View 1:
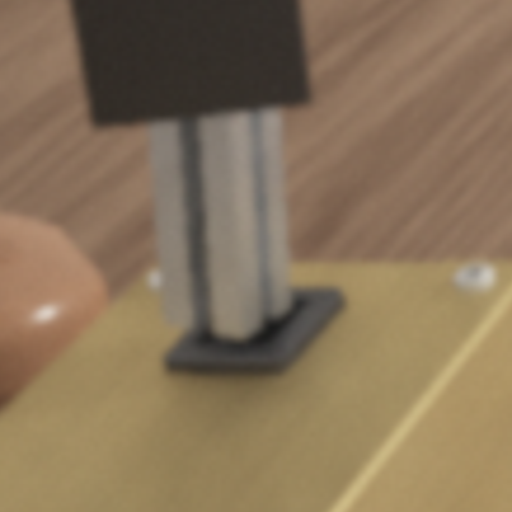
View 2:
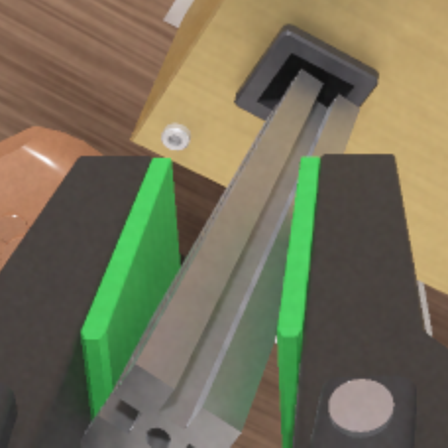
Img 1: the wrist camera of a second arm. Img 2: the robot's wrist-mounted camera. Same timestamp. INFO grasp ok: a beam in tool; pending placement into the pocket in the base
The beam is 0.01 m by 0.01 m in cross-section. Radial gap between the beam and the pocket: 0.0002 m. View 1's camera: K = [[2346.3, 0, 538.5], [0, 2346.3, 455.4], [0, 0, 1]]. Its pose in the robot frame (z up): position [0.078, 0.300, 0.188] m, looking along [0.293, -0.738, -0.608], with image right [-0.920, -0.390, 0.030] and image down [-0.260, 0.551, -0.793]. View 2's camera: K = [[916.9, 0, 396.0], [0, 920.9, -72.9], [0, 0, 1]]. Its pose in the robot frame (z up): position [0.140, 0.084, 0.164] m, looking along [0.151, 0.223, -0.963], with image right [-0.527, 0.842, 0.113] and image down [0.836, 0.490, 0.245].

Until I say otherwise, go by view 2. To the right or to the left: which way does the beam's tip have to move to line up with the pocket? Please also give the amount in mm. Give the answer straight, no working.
1.6 mm left

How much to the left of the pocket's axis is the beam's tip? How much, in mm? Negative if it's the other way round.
-1.6

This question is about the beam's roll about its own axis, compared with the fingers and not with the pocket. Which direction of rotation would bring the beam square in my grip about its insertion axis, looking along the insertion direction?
Counterclockwise

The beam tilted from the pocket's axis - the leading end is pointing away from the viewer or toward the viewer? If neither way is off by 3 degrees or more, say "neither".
Away

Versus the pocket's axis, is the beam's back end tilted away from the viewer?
No

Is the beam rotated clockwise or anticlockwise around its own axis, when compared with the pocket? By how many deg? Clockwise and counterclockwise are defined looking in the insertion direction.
0 degrees

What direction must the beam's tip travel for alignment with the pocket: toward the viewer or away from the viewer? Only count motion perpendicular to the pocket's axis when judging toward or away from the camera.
Toward
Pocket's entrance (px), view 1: (251, 321)
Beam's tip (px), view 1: (227, 316)
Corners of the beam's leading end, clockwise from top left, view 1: (163, 324), (212, 295), (290, 307), (243, 338)
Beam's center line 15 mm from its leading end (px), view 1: (219, 184)
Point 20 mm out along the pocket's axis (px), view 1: (197, 157)
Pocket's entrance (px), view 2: (305, 94)
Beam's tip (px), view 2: (312, 114)
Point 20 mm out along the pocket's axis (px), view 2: (285, 195)
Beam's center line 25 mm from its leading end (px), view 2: (267, 210)
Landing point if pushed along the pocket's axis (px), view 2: (313, 106)
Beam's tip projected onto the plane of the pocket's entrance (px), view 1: (232, 331)

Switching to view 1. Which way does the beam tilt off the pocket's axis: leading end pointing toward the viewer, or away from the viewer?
Toward
